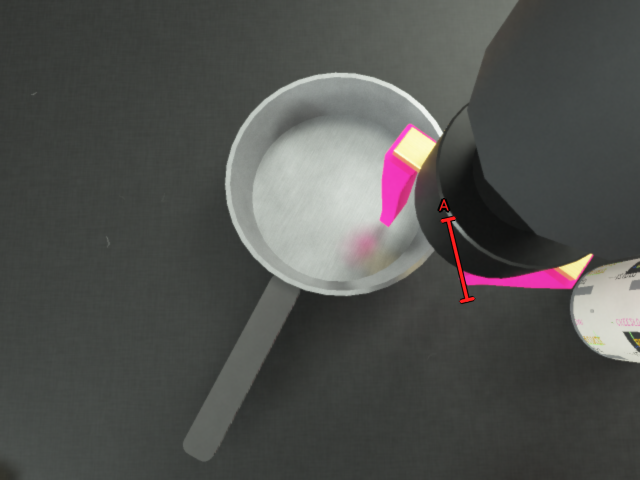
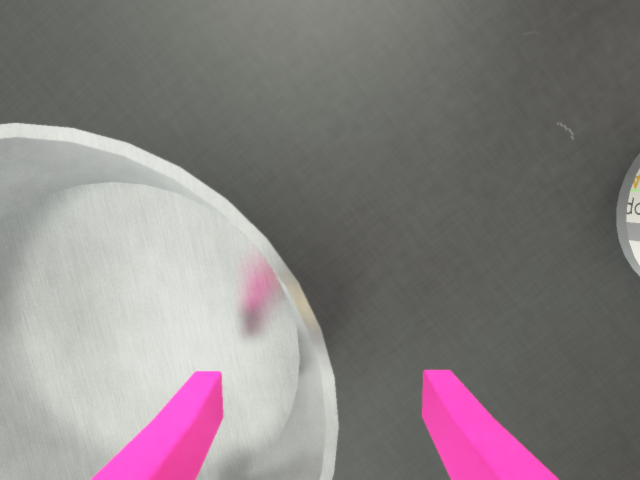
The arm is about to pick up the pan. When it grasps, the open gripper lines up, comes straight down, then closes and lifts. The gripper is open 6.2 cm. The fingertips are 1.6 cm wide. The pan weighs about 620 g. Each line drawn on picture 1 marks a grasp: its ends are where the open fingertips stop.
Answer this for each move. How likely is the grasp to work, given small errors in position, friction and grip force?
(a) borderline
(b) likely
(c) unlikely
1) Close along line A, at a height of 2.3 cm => c
